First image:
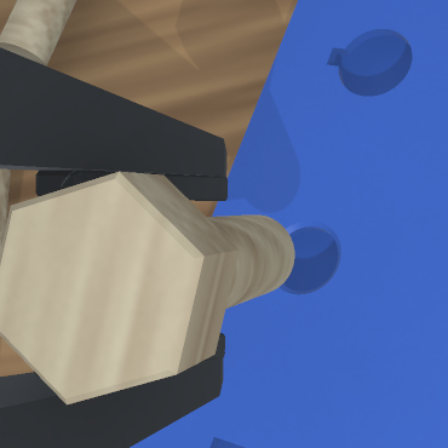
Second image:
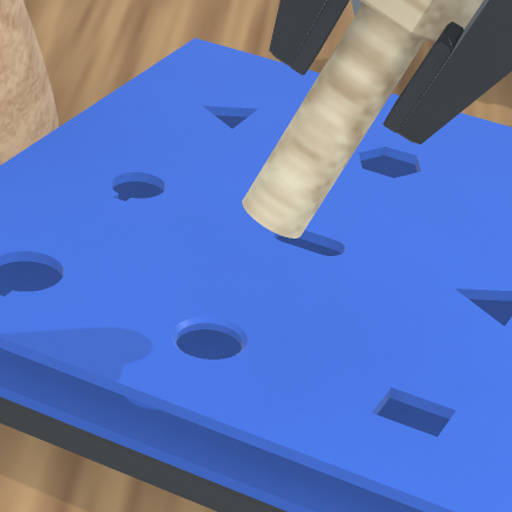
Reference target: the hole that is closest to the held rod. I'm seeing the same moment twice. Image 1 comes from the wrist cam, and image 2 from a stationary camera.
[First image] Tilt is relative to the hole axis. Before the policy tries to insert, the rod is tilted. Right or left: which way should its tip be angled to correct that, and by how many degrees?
Right, 8 degrees
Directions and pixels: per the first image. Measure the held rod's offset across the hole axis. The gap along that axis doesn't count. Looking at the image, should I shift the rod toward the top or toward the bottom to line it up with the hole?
Shift it toward the top of the image.
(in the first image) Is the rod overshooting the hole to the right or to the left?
right
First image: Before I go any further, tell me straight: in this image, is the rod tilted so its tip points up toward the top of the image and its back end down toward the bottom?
Yes
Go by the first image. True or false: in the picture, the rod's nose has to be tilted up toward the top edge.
False
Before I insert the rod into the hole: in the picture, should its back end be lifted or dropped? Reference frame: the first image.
Lifted
